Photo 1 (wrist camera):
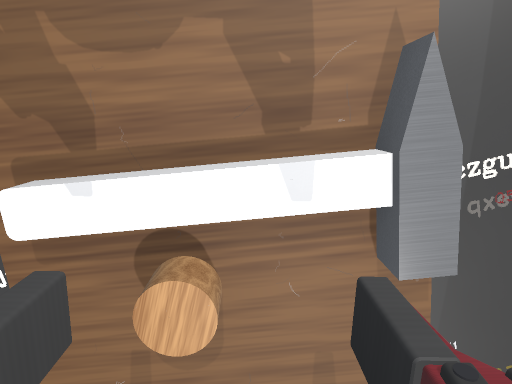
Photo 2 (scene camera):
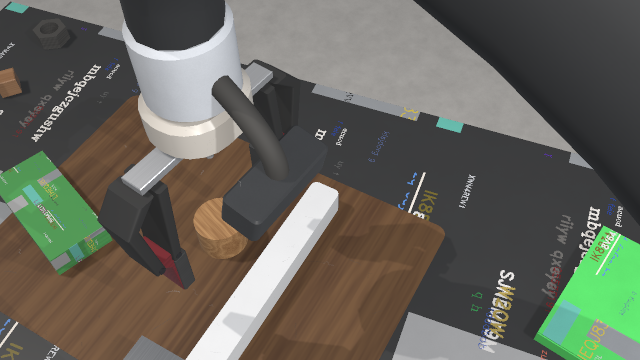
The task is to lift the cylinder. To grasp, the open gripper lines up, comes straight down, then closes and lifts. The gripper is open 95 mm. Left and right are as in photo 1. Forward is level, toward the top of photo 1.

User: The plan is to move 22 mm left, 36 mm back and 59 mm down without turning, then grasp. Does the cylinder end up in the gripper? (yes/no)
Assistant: yes

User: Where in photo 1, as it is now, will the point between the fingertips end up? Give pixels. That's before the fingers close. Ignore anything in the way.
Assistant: [184, 310]

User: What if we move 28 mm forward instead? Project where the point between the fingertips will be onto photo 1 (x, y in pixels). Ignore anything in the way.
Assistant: [210, 230]

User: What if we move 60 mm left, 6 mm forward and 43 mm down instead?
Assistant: [89, 247]

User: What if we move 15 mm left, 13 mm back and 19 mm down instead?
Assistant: [180, 312]

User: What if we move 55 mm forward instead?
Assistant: [208, 146]

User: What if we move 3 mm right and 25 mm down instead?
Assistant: [226, 275]

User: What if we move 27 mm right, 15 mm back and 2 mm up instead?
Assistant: [293, 353]
